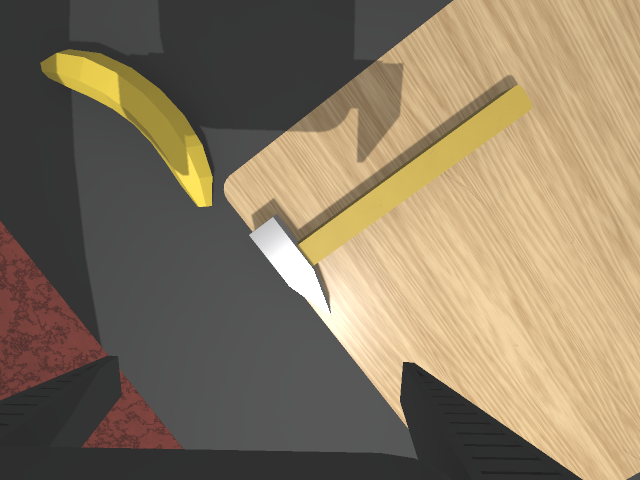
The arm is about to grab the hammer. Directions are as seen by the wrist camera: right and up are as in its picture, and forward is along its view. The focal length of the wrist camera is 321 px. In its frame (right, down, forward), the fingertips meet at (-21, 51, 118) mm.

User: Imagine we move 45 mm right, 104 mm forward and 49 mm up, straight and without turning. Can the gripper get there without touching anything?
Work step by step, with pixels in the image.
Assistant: Path of the gripper's tip: (261, 378) to (353, 242)
Height above the table: 156 mm to 45 mm
Nothing is in the way.
Answer: Yes.

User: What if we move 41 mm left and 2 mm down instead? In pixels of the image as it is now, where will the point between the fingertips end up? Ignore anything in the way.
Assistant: (149, 385)

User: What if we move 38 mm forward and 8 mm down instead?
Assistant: (276, 361)

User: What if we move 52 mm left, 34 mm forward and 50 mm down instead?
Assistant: (165, 452)

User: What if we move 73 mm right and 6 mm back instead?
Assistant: (467, 385)
